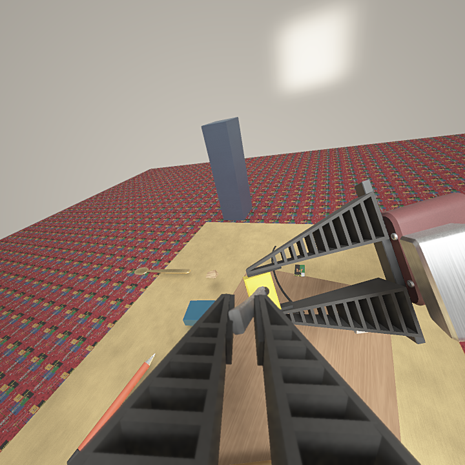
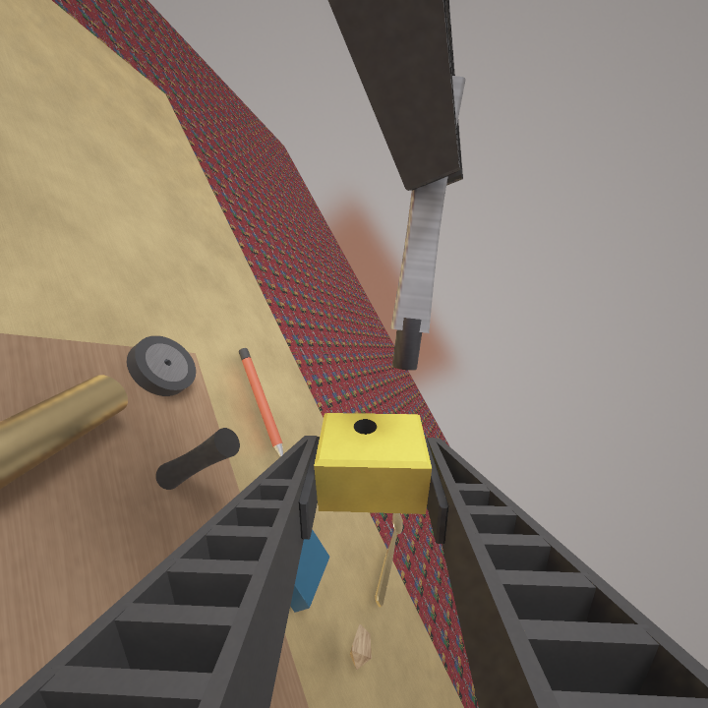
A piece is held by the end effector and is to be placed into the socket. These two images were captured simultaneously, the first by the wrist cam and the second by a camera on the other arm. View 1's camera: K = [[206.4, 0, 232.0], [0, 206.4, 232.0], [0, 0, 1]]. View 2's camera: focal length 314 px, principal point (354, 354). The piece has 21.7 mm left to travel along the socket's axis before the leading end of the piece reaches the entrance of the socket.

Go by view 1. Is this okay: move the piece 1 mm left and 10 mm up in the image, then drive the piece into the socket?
No. That move goes the wrong way. Swing the piece's back end 20 degrees right, pivoting on its leading end. Move the piece 1 mm left and 10 mm down in the image. Then push it straight in.

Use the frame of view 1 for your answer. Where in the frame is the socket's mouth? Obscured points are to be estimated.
(259, 298)

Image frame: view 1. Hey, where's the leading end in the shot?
(265, 291)

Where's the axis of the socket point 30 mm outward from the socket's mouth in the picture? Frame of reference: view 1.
(266, 310)

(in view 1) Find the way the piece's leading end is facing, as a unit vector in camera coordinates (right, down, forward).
[0.32, 0.08, 0.94]

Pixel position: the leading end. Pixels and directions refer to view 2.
(404, 367)

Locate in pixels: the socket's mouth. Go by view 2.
(365, 426)

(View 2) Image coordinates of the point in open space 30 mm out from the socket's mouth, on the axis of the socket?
(365, 330)

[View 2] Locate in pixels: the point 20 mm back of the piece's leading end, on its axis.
(415, 285)

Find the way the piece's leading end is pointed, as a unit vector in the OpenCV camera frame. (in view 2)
[-0.11, 0.98, 0.14]

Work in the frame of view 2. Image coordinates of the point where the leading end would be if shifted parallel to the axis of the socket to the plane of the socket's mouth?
(399, 435)

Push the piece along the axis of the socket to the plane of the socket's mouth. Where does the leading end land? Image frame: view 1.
(260, 285)

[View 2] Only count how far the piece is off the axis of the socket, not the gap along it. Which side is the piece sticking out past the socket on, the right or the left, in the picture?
right

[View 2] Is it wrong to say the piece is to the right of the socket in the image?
No
